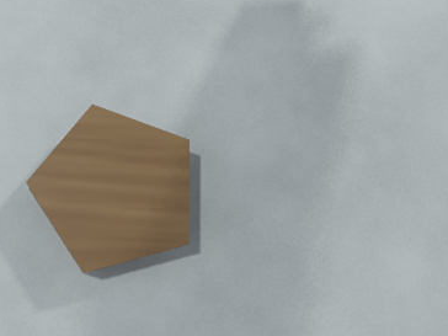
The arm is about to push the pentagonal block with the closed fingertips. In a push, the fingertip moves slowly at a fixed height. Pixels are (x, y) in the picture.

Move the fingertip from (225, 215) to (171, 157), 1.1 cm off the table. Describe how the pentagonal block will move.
It slides, and turns counterclockwise by about 25° (seen from above).
